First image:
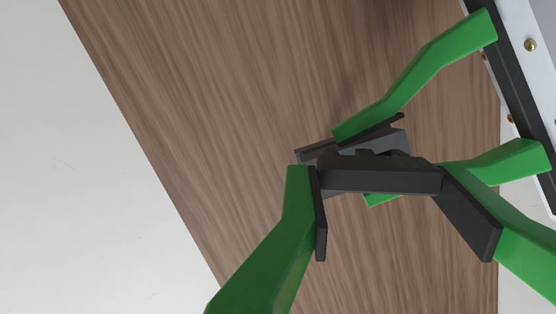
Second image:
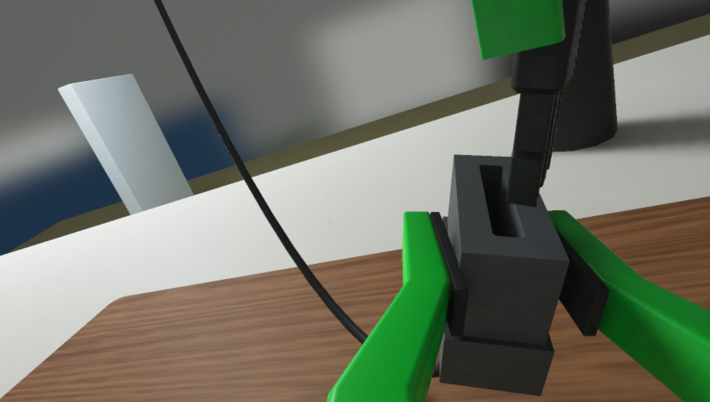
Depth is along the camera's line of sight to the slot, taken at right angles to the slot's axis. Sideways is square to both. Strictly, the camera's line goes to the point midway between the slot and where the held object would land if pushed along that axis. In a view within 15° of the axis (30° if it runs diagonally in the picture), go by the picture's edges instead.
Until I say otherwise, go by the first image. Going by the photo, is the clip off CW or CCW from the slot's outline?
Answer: It's off 18° CW.
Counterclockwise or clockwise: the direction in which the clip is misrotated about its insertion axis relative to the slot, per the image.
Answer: clockwise
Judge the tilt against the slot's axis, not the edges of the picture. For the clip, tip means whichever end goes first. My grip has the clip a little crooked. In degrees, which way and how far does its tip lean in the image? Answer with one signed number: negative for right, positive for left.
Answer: -8°
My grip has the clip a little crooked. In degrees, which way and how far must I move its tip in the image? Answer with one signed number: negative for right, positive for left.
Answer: 8°
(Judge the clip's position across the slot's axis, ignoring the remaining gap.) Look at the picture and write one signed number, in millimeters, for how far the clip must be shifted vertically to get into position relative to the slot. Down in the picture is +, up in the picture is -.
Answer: +6 mm
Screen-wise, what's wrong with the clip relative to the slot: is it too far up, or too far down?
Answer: It's too far up on the screen.
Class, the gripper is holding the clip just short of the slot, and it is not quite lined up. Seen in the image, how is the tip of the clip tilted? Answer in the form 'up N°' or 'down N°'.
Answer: up 3°
